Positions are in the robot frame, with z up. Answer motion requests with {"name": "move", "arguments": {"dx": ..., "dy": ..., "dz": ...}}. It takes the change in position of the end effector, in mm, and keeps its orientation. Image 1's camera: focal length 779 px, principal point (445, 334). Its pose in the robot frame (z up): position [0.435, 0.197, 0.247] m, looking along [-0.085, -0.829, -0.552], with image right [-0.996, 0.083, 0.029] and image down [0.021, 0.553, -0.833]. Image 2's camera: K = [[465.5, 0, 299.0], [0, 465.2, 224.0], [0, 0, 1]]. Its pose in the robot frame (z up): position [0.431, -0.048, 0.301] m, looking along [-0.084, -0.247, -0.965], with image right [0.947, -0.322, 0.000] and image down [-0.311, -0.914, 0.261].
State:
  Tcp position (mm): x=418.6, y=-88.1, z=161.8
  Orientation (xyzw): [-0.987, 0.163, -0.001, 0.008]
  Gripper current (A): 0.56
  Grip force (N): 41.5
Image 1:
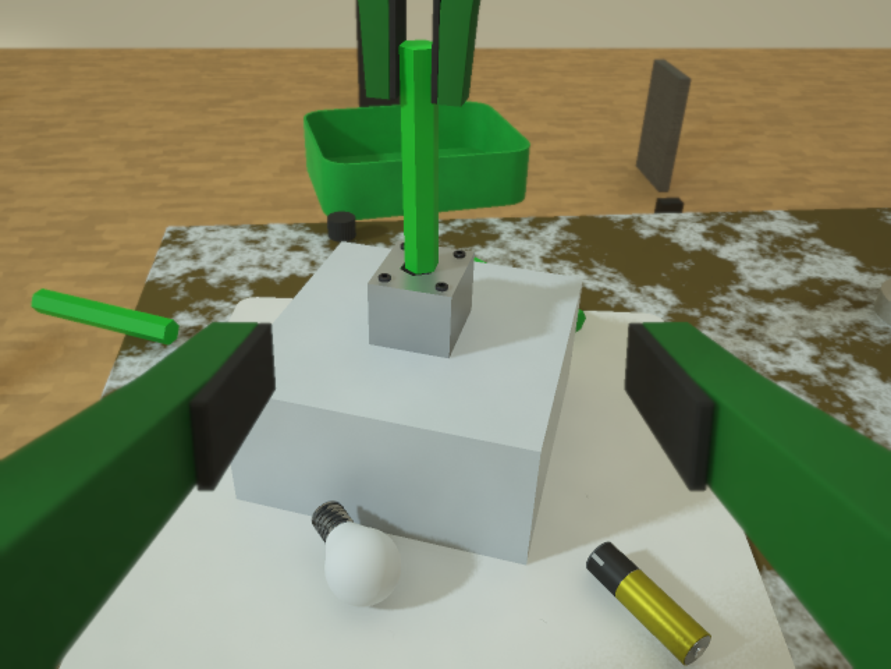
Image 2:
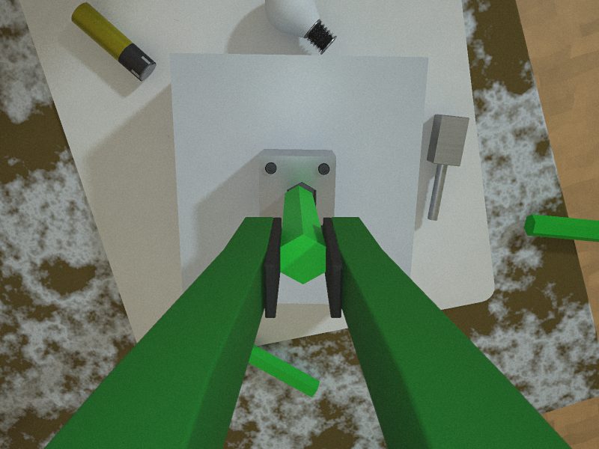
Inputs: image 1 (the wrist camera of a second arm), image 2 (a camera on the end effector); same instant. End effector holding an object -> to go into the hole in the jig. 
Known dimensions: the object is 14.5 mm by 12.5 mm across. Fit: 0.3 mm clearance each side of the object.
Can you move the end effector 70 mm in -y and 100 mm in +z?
{"name": "move", "arguments": {"dx": 0.0, "dy": -70.0, "dz": 100.0}}

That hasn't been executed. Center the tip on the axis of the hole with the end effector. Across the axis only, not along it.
{"name": "move", "arguments": {"dx": 1.6, "dy": 0.5, "dz": 0.0}}
